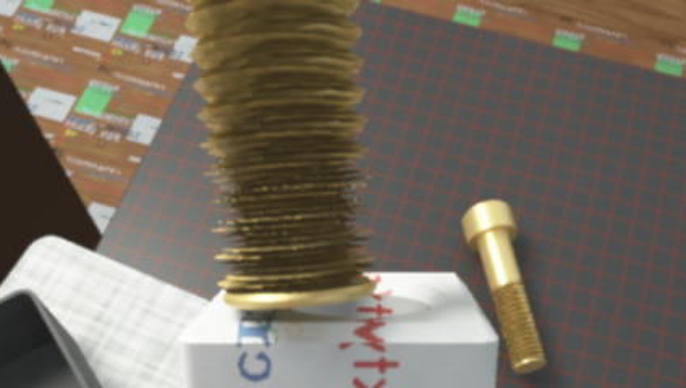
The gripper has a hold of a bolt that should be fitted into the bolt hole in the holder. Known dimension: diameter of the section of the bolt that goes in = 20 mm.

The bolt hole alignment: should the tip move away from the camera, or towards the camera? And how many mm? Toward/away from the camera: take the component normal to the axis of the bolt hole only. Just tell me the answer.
Away, 9.6 mm

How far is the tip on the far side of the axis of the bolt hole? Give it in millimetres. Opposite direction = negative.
-9.6

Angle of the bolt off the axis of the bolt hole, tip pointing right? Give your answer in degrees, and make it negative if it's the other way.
4

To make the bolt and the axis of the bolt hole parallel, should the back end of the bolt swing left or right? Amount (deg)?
Right, 4°

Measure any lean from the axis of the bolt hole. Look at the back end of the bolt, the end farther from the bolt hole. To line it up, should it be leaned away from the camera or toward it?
Toward it

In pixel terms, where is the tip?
(300, 298)

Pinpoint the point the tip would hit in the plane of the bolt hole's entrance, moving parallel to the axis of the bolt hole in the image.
(301, 312)

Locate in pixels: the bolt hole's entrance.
(359, 294)

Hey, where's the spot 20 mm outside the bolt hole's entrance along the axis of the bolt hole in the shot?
(358, 142)

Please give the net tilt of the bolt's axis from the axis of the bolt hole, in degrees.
7°
